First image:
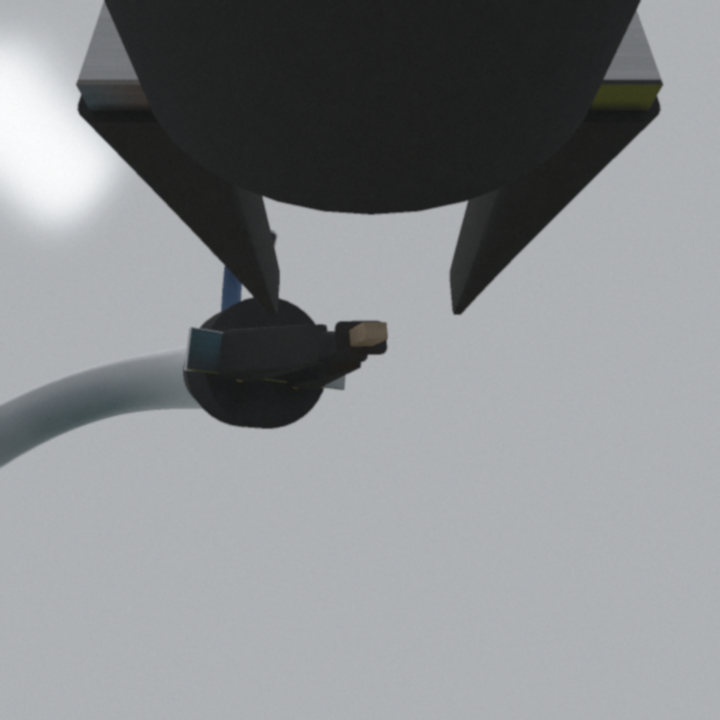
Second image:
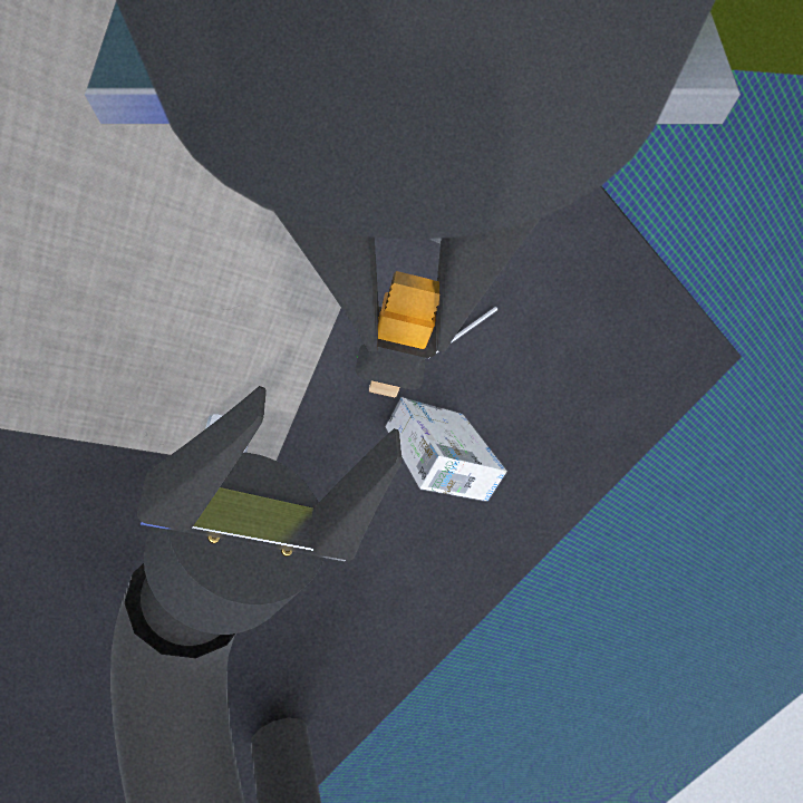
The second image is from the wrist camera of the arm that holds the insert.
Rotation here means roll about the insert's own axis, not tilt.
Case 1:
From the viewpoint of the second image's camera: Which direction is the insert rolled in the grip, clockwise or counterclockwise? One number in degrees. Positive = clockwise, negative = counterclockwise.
9
